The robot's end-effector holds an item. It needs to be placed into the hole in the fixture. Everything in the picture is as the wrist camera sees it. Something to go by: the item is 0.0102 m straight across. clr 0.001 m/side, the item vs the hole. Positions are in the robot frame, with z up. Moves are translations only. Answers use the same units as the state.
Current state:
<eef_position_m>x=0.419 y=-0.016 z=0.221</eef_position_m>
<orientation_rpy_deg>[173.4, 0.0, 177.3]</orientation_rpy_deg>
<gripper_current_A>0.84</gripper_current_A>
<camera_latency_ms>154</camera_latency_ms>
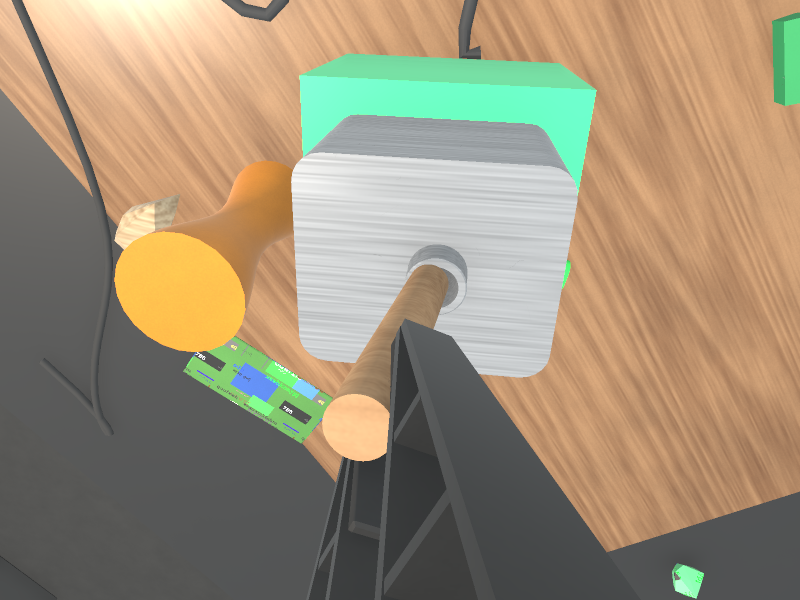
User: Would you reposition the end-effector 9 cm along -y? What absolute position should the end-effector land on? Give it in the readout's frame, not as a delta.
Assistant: x=0.419 y=-0.106 z=0.221
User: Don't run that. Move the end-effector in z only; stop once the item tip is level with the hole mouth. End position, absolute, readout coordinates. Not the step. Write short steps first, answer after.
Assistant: Now at x=0.419 y=-0.016 z=0.221
Move by x=0.000 y=0.000 z=-0.006
x: 0.419 + 0.000 = 0.419
y: -0.016 + 0.000 = -0.016
z: 0.221 - 0.006 = 0.215
So: x=0.419 y=-0.016 z=0.215
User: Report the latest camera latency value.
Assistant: 154 ms
